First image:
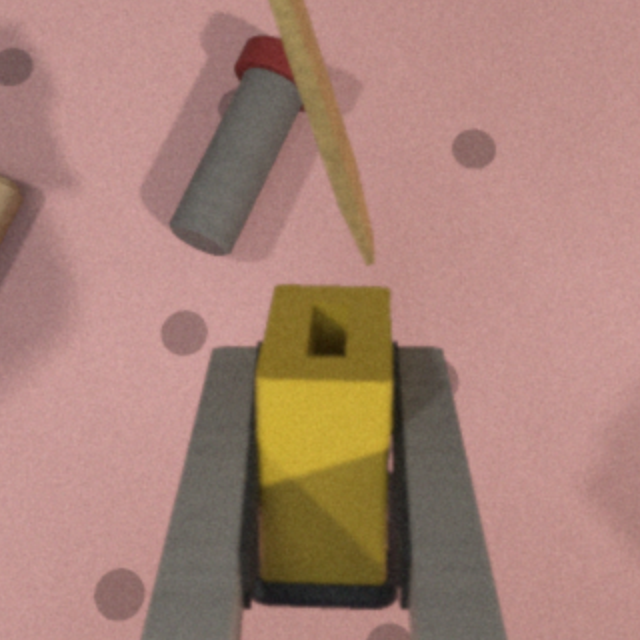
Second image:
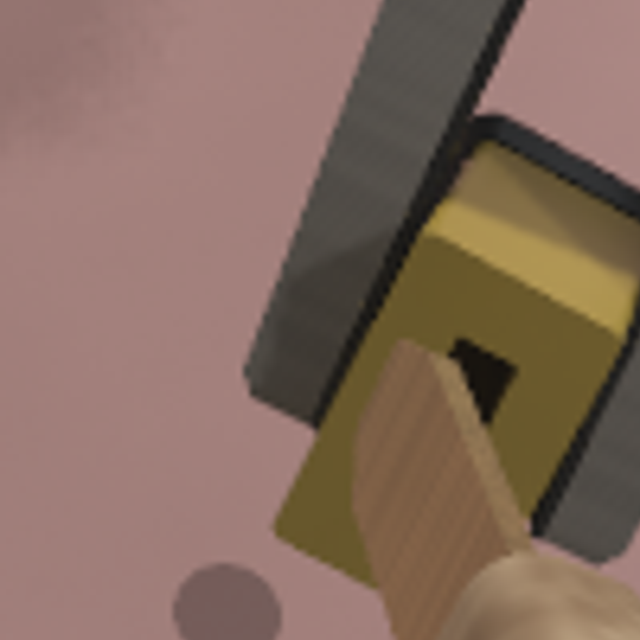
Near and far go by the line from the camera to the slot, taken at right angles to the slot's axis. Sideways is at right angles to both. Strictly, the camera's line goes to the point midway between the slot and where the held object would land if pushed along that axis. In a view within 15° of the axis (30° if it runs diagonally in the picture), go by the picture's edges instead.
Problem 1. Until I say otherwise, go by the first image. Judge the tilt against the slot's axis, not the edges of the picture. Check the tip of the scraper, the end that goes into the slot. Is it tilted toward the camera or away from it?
Away from it
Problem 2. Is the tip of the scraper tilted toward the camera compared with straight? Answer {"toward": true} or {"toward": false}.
{"toward": false}
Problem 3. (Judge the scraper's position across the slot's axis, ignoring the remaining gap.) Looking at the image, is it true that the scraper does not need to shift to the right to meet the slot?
Yes
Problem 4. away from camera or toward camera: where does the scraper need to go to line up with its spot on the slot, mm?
away from camera, 5.4 mm
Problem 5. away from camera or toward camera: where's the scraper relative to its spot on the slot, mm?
toward camera, 5.4 mm
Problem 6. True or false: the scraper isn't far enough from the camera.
True
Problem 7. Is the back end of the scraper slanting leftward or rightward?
It slants leftward.
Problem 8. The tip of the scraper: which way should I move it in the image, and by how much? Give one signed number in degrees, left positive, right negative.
18°
